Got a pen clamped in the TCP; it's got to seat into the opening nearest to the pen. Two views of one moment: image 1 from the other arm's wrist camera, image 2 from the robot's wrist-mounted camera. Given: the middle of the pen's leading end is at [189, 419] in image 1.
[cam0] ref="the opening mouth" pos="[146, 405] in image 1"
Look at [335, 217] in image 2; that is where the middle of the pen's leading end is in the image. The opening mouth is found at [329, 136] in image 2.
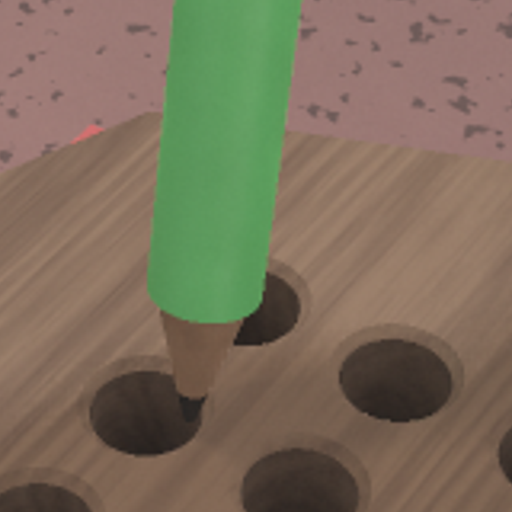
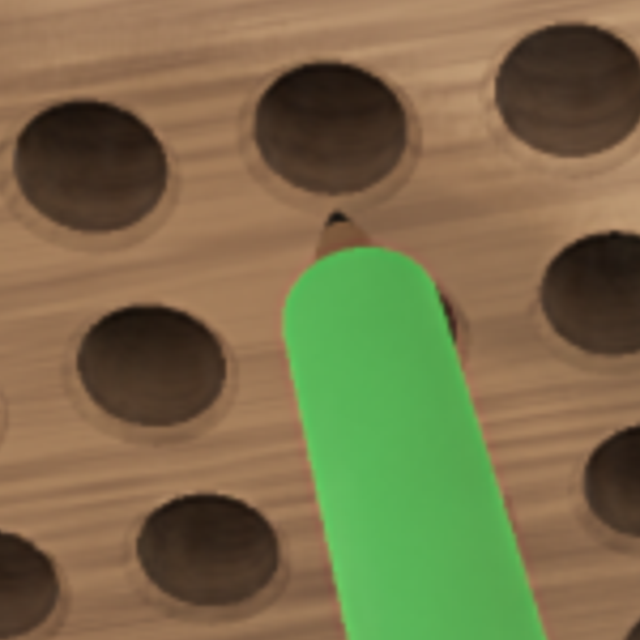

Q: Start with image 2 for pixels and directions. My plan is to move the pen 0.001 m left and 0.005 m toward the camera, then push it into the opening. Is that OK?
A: No. Tilt the pen's back end 10.2 deg left and 5.8 deg away from the camera, pivoting on its leading end. Then make that move, and guide it straight in.
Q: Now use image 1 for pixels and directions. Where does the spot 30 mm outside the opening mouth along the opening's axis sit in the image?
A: [142, 157]
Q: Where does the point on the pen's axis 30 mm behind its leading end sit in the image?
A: [223, 127]
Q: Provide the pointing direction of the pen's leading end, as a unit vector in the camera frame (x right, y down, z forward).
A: [-0.07, 0.84, 0.53]
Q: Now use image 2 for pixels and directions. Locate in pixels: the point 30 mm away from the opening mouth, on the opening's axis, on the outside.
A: [290, 392]
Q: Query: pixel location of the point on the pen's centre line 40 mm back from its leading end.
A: [420, 541]
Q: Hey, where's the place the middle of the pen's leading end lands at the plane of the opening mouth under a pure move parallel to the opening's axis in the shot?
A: [338, 202]
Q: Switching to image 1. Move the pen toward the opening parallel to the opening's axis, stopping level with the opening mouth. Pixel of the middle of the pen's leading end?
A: [189, 433]
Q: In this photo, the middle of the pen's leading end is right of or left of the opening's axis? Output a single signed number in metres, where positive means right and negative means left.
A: 0.004
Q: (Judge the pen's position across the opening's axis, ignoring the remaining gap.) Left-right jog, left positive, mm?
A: 4 mm
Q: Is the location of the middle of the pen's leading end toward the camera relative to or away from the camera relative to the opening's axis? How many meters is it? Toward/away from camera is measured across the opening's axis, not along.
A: toward, 0.003 m
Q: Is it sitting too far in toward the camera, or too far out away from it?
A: Too far in toward the camera
